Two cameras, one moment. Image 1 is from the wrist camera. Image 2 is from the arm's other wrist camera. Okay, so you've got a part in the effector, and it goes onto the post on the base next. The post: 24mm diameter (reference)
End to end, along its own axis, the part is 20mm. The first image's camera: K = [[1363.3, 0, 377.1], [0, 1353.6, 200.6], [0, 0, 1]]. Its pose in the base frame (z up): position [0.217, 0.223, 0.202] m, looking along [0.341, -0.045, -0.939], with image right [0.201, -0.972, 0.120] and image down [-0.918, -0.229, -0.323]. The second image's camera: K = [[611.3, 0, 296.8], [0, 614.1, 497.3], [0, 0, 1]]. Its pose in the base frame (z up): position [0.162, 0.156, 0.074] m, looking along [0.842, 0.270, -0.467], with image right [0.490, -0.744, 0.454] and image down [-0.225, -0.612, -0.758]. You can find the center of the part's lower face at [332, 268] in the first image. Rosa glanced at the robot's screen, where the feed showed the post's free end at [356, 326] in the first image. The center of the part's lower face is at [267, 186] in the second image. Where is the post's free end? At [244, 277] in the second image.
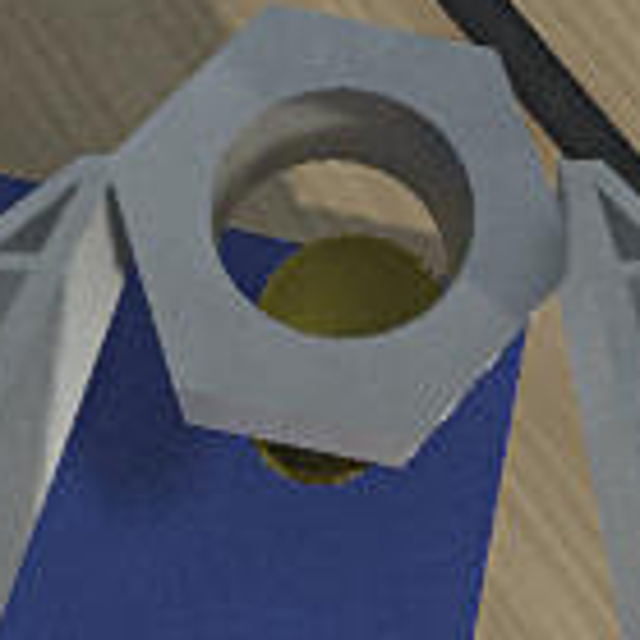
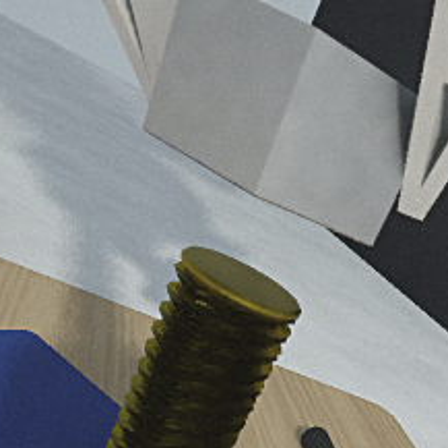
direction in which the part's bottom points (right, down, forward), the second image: [-0.42, 0.78, 0.47]
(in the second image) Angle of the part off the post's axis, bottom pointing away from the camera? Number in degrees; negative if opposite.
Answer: 0
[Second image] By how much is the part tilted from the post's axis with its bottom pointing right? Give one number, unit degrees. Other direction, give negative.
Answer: 2
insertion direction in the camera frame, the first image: [-0.12, 0.32, 0.94]
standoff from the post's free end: 14 mm
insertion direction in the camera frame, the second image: [-0.45, 0.76, 0.47]
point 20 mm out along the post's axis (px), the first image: [376, 280]
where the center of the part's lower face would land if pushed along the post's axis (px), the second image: [232, 265]
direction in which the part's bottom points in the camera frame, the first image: [-0.08, 0.31, 0.95]
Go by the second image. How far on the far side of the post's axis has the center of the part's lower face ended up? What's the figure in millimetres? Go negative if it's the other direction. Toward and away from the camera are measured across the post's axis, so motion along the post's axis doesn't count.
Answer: 4
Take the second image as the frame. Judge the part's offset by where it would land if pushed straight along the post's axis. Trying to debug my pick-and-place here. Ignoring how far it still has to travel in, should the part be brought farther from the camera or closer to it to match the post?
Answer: Closer
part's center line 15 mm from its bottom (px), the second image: [304, 89]
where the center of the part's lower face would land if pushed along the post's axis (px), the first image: [321, 302]
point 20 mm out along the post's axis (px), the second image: [296, 162]
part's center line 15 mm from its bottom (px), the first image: [340, 226]
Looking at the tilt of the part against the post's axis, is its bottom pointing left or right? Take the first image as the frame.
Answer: right
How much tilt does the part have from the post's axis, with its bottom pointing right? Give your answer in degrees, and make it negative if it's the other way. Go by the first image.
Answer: 2
